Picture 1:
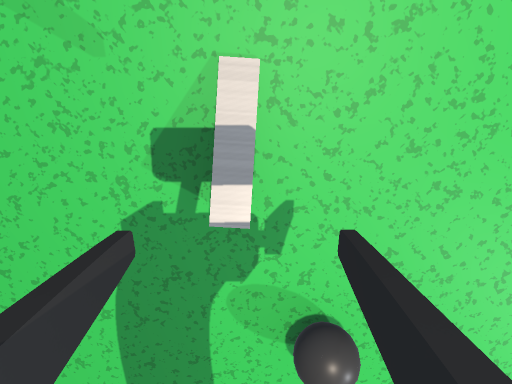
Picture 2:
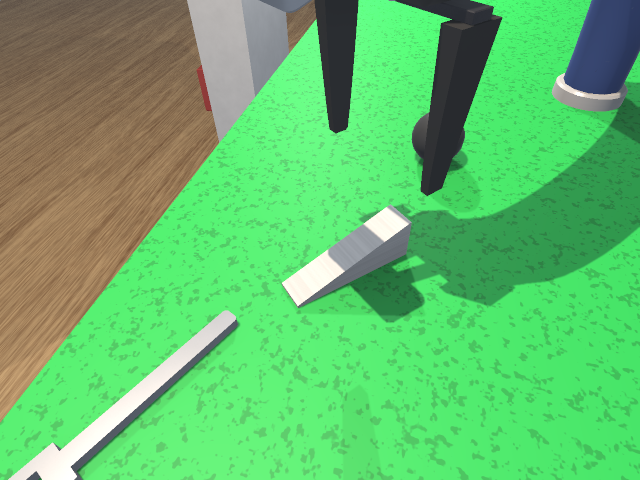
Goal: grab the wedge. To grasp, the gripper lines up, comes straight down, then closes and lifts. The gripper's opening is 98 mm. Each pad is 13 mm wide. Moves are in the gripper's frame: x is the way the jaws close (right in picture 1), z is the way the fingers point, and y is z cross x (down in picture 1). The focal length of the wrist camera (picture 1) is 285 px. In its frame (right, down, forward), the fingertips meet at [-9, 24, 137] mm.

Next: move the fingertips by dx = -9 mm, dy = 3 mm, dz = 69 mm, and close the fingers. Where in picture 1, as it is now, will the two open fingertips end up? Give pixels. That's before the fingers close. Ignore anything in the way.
[161, 199] and [299, 198]

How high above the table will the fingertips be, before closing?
31 mm

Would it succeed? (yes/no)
yes

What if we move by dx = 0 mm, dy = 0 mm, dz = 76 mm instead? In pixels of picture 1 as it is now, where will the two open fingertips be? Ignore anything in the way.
[176, 191] and [310, 190]

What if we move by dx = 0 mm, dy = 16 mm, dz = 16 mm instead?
[149, 253] and [328, 252]

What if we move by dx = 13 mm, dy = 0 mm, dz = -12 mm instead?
[153, 255] and [376, 254]

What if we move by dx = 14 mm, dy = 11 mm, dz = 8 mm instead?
[169, 252] and [358, 251]
